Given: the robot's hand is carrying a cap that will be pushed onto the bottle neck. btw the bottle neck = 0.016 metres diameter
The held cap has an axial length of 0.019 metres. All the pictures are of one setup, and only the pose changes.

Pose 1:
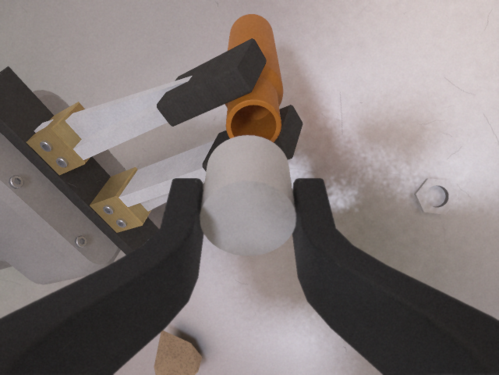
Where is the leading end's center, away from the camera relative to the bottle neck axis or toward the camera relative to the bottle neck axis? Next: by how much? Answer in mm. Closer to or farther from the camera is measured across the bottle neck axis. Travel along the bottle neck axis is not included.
Away, 1.5 mm
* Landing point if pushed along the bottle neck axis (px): [248, 131]
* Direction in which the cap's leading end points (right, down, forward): [0.00, -0.59, 0.81]

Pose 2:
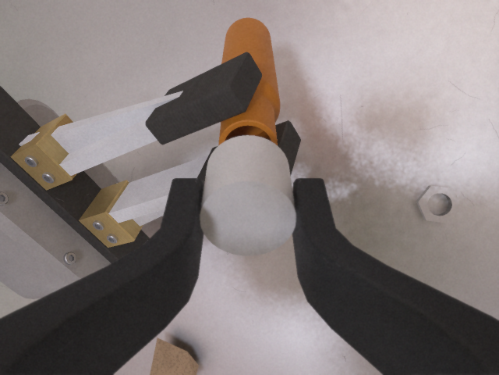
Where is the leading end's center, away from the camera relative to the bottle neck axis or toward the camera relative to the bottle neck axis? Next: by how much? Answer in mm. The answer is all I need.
0.0 mm
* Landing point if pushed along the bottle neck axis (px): [248, 147]
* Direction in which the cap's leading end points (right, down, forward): [0.00, -0.59, 0.81]
